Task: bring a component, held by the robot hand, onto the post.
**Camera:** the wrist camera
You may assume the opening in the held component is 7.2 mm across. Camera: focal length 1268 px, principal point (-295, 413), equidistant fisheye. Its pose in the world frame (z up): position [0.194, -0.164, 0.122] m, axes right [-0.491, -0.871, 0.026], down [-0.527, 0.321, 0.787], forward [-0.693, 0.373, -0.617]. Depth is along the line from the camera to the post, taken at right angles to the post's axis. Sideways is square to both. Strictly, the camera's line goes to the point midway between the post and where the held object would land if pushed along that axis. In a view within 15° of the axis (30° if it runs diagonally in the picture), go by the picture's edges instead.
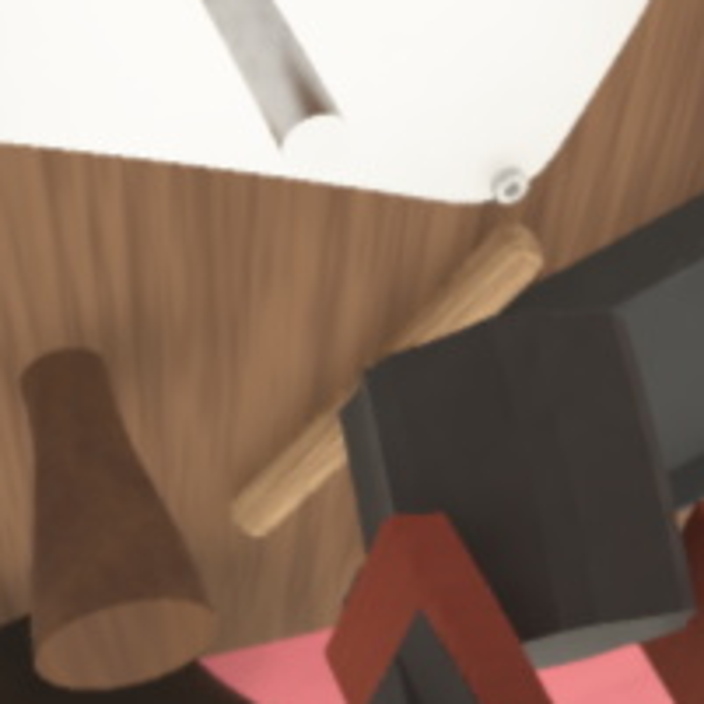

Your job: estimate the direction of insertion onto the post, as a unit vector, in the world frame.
[0.00, 0.00, -1.00]

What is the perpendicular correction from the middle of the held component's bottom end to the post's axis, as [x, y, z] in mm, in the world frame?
[4.4, 5.3, 0.0]

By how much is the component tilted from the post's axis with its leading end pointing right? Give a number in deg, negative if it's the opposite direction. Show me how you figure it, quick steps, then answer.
Leading end at (485, 372)
20 mm back along its center line: (538, 619)
If it were straight, that would be at (578, 589)
The difference has a component of 48.2 px left
At about 13.0 px/mm, that's 48.2 / 13.0 = 3.7 mm
Its rear end leans asin(3.7 / 20) = 11° that way, so its leading end points right
Answer: 11

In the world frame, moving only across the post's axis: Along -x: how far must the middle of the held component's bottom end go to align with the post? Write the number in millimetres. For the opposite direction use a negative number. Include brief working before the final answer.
Move right ≈ -4.2 mm, along [0.22, -0.98, 0.00]
Move to the far side ≈ -5.5 mm, along [-0.98, -0.22, 0.00]
x: -4.2 × 0.22 + -5.5 × -0.98 = 4.5 mm
Answer: -4.5

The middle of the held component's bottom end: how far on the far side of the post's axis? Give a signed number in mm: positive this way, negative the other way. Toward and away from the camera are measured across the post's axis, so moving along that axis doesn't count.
5.5

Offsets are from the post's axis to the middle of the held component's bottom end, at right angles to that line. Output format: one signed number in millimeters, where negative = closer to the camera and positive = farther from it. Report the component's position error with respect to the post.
5.5

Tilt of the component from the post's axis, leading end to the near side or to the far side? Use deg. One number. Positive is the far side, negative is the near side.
-13
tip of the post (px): (317, 145)
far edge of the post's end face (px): (330, 167)
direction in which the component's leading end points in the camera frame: [-0.04, -0.93, 0.36]
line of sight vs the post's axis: 47°
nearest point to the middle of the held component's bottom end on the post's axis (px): (424, 362)
